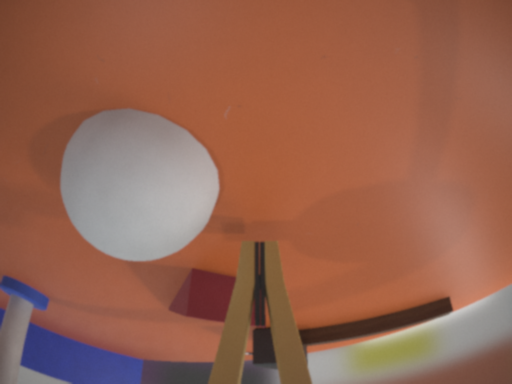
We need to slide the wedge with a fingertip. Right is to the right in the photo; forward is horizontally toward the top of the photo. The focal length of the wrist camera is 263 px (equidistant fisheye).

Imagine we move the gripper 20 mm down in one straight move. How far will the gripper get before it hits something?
About 12 mm

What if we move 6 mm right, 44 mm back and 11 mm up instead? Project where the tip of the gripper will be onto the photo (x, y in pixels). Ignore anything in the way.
(269, 298)
